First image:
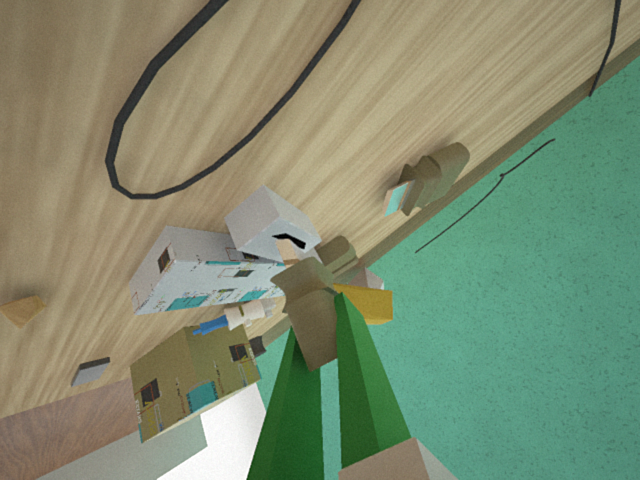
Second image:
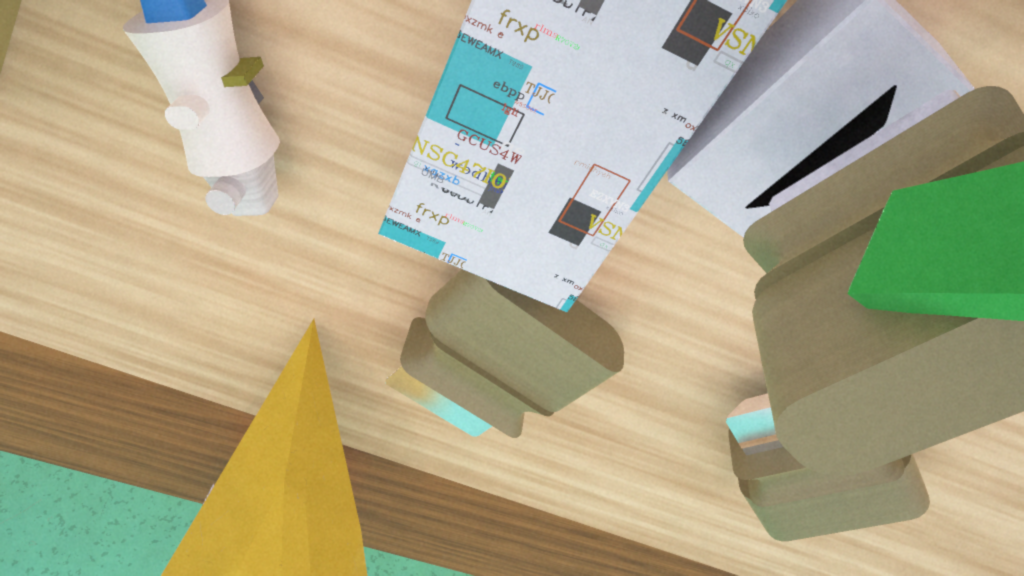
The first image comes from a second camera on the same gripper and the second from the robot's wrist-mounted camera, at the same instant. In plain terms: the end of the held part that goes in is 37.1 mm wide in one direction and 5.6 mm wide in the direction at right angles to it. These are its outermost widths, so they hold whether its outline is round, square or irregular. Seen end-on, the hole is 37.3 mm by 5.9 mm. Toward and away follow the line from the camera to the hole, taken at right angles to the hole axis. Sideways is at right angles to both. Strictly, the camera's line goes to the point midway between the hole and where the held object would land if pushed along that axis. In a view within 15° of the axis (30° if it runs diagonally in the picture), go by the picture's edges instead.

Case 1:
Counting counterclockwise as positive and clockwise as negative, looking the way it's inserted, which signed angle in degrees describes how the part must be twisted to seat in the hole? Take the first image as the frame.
10°
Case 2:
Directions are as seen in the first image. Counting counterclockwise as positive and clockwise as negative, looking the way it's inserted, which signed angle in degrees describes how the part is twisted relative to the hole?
-10°
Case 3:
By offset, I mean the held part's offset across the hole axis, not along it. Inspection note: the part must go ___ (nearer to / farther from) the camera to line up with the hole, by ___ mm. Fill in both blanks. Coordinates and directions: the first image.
Farther from, 6 mm
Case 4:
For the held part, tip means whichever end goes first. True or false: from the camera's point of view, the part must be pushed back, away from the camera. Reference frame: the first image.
True
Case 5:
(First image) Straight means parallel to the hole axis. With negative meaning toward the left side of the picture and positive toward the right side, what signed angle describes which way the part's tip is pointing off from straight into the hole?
+3°
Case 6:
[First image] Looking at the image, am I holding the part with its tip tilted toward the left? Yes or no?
No
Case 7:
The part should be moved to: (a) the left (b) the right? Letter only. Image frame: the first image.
b
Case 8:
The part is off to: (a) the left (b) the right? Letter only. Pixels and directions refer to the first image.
a
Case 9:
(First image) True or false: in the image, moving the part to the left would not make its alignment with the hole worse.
False
